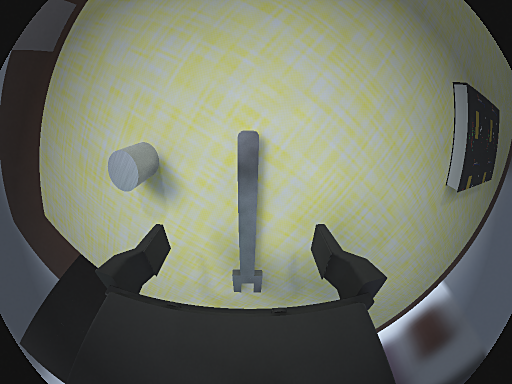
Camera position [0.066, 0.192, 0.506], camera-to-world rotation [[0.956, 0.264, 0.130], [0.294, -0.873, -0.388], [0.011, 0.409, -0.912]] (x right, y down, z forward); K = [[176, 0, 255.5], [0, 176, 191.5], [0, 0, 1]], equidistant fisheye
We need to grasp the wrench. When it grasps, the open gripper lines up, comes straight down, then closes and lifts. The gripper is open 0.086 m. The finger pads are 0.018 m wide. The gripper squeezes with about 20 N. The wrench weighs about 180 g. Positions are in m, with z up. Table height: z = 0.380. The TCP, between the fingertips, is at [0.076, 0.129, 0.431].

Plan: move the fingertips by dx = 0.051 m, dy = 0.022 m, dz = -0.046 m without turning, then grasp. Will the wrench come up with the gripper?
No
